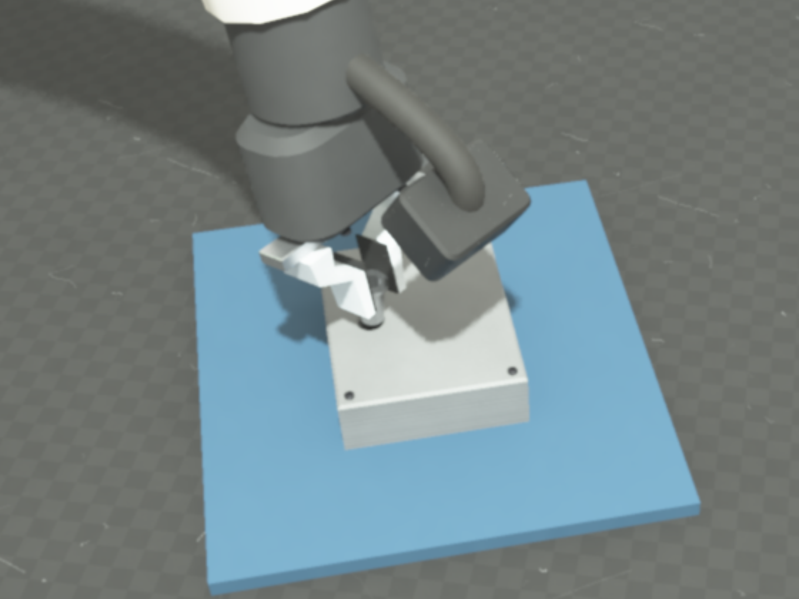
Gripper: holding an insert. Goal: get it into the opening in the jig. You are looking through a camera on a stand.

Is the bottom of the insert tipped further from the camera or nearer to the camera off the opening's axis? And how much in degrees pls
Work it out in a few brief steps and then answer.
Bottom at (372, 316)
20 mm back along its center line: (372, 284)
If it were straight, that would be at (367, 281)
The difference has a component of 3.1 px nearer to the camera
At about 1.55 px/mm, that's 3.1 / 1.55 = 2.0 mm
Its tail end leans asin(2.0 / 20) = 6° that way, so its bottom points further from the camera
Answer: 6° further
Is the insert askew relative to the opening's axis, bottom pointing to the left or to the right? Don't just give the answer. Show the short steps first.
Bottom at (372, 316)
20 mm back along its center line: (372, 284)
If it were straight, that would be at (367, 281)
The difference has a component of 4.7 px to the right
At about 2.38 px/mm, that's 4.7 / 2.38 = 2.0 mm
Its tail end leans asin(2.0 / 20) = 6° that way, so its bottom points to the left
Answer: Left
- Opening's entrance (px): (370, 320)
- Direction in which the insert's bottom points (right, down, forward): [-0.10, 0.62, 0.78]
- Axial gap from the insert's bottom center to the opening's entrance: 2.7 mm
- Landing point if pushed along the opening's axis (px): (372, 320)
